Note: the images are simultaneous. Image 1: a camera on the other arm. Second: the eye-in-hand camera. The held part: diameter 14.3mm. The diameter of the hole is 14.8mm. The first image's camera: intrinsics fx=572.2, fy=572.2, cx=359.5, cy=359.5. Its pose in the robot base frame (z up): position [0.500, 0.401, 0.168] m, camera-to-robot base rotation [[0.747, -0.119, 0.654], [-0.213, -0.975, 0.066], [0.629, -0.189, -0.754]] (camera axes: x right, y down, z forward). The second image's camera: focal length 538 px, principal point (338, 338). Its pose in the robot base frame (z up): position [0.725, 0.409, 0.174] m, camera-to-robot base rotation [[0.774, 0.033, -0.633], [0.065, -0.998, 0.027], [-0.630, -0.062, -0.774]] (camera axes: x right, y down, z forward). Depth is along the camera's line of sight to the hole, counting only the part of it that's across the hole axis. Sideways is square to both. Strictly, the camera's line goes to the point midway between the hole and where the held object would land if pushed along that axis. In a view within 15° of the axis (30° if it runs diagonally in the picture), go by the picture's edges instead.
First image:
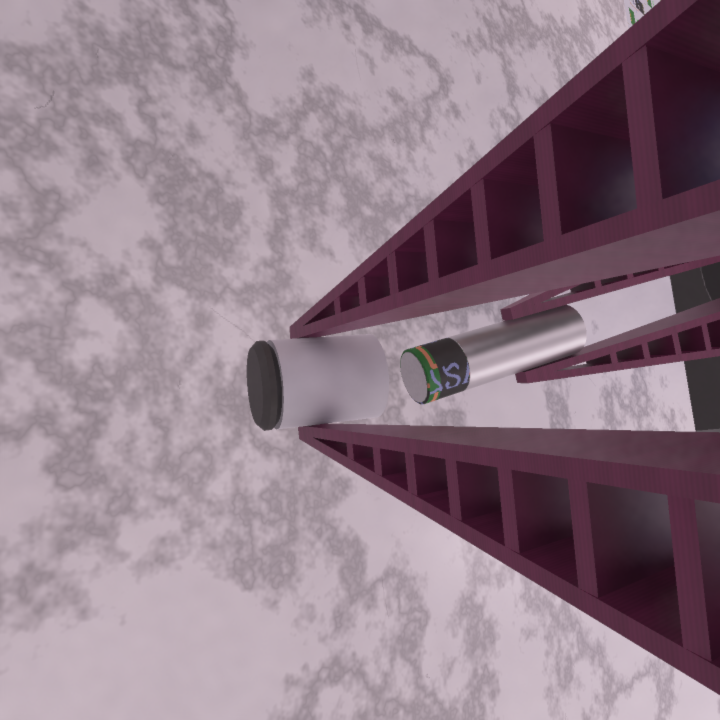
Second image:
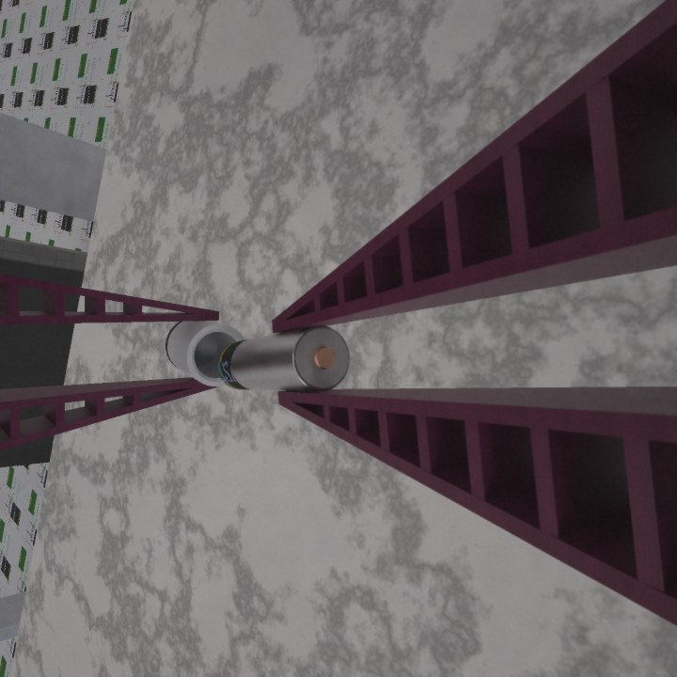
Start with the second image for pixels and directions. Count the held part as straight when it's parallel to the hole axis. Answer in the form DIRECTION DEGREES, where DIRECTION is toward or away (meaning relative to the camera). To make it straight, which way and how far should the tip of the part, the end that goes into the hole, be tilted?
toward 5

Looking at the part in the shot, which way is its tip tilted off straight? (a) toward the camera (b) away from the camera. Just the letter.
b

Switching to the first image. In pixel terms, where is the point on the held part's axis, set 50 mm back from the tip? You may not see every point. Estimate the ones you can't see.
(568, 328)

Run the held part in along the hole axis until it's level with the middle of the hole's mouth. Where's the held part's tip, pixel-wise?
(367, 381)

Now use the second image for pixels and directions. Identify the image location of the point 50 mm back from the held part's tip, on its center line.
(322, 358)

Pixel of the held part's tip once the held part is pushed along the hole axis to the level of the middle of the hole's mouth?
(226, 359)

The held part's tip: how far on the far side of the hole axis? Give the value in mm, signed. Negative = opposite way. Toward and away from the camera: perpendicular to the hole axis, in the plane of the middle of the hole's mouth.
3

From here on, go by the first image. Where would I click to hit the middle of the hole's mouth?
(371, 375)

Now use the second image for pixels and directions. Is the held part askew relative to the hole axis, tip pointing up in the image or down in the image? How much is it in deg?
down, 10°

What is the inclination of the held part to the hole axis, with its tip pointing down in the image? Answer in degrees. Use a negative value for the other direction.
10

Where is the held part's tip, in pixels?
(240, 365)

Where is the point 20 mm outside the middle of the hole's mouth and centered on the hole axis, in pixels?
(241, 365)

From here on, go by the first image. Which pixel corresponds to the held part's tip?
(413, 377)

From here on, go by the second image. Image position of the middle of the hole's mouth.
(218, 355)

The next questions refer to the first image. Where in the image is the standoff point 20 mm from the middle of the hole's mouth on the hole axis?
(445, 369)

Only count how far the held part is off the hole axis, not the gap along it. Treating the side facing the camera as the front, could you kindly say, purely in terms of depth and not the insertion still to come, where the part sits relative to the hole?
Behind it

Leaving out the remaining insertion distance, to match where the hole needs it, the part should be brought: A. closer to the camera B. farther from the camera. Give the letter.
A
